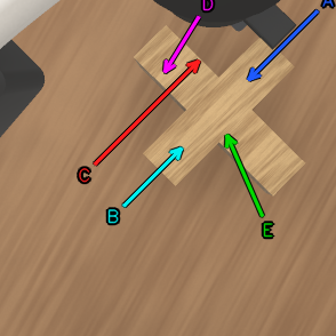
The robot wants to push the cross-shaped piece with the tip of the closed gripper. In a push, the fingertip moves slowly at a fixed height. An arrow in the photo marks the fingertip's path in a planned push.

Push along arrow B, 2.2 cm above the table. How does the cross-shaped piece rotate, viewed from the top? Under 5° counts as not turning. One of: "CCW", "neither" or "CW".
neither
